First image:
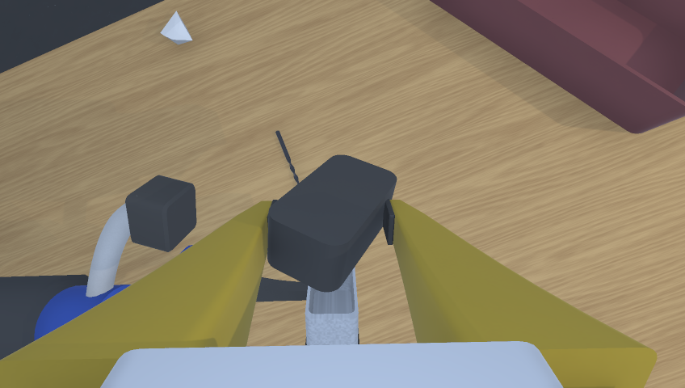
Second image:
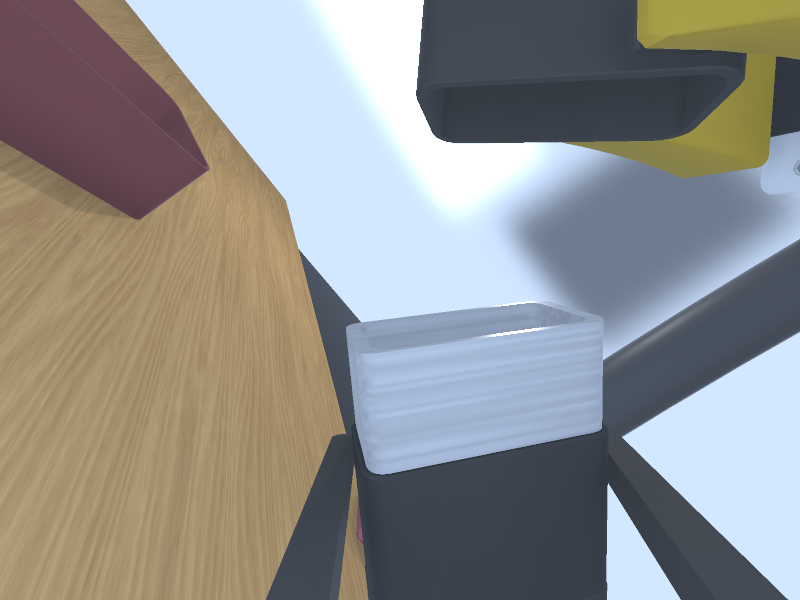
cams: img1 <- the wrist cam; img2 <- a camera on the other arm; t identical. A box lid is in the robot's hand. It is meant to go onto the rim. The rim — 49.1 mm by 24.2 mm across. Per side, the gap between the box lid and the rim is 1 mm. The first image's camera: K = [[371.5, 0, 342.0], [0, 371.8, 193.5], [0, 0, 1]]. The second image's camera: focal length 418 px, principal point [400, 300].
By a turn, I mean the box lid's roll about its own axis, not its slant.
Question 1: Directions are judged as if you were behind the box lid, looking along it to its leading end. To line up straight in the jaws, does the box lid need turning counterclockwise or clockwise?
Counterclockwise

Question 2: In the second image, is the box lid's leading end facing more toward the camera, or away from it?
Toward
